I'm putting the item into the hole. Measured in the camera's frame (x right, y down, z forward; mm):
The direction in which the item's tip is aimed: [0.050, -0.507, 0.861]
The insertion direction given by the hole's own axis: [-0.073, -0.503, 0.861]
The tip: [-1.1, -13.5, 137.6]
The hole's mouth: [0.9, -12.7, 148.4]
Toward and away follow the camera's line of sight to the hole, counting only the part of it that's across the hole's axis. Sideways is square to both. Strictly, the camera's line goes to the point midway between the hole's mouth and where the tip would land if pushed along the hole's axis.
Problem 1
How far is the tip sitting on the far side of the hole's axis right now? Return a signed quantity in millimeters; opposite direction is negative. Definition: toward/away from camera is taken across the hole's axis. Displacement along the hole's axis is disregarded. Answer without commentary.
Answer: -6.5
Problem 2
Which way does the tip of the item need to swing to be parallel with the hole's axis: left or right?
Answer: Left
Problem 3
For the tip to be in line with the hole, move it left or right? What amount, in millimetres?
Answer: Right, 1.7 mm
